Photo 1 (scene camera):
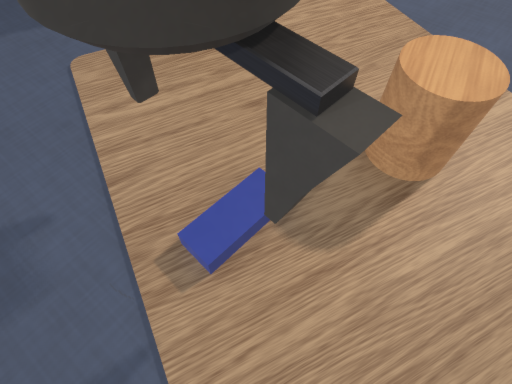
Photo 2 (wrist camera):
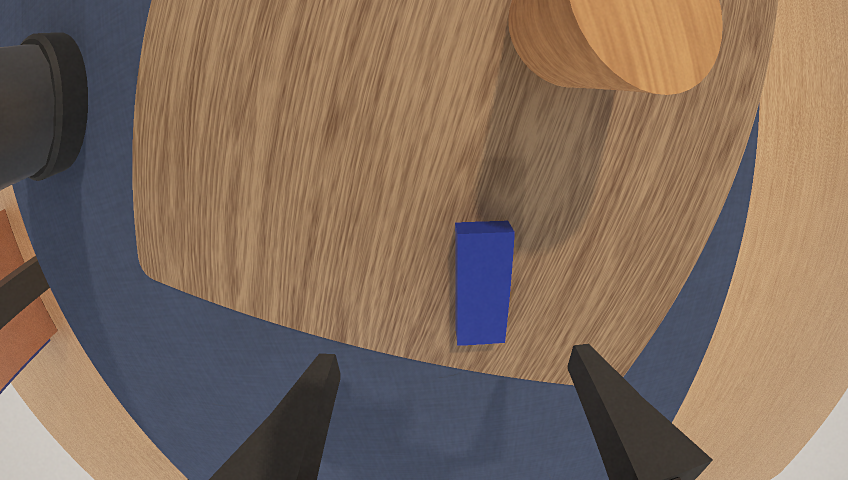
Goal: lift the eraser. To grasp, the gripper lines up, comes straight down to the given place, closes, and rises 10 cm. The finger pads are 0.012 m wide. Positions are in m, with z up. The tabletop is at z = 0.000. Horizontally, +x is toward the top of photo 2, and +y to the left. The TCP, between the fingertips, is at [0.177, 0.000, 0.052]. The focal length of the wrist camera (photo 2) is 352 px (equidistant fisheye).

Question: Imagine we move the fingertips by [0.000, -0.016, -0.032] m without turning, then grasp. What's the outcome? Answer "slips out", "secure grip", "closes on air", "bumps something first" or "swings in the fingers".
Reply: closes on air

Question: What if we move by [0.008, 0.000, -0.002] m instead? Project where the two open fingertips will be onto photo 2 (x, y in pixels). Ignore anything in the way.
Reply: [335, 343] and [574, 334]
